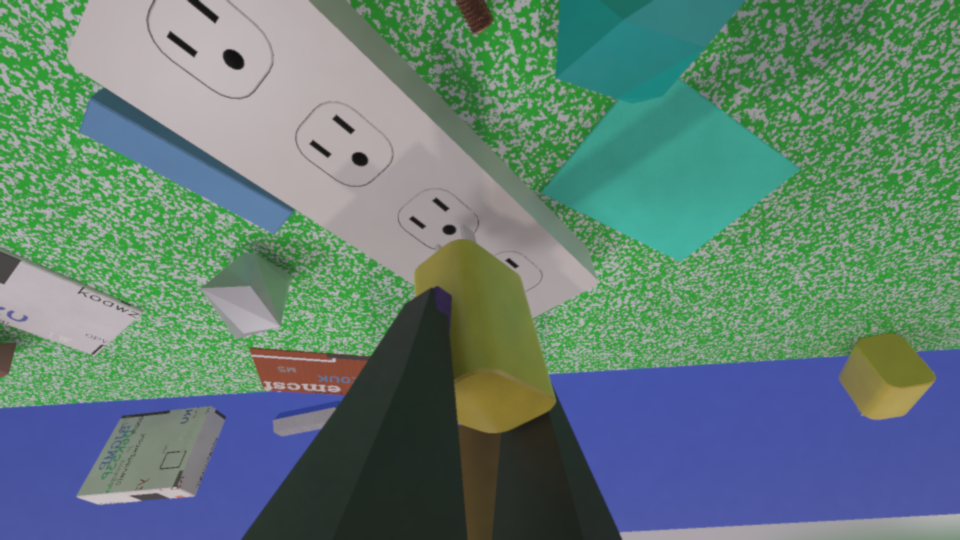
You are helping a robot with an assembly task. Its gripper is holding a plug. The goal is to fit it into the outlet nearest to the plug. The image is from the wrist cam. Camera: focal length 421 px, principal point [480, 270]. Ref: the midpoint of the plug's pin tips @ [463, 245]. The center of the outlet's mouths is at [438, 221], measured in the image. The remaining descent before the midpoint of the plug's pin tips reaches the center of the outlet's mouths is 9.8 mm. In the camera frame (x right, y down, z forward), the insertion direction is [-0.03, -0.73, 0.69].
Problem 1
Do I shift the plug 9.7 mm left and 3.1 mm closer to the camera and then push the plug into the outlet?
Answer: Not yet. Swing the plug's back end 6 degrees left, pivoting on its tip. Then make that move, and slide it straight in.
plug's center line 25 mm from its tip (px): [472, 295]
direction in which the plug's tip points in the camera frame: [-0.14, -0.72, 0.68]
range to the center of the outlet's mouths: 16.4 cm
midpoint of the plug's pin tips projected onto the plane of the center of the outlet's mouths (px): [463, 228]
